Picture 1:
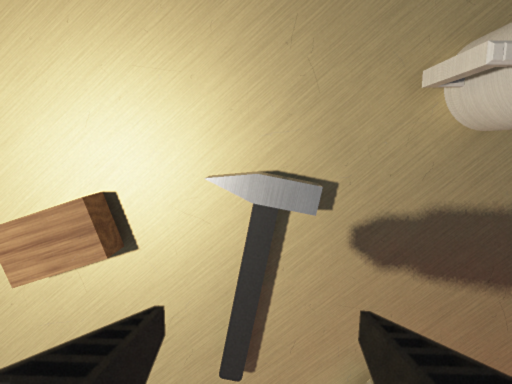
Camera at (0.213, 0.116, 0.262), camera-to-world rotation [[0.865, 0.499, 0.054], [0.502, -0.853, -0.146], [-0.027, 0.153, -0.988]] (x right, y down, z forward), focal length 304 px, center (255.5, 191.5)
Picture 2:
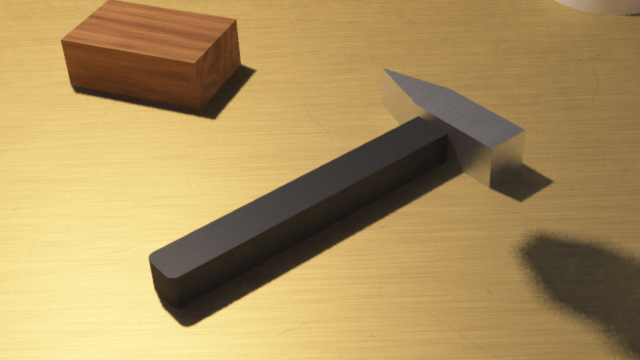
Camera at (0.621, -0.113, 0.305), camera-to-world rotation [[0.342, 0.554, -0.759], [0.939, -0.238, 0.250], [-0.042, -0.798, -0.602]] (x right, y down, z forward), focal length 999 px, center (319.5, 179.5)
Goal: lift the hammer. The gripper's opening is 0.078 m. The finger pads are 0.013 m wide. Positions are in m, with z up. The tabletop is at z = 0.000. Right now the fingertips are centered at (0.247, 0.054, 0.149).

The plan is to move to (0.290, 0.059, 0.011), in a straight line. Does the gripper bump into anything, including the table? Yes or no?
Yes

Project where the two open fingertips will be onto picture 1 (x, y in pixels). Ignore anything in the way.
(263, 248) and (354, 250)
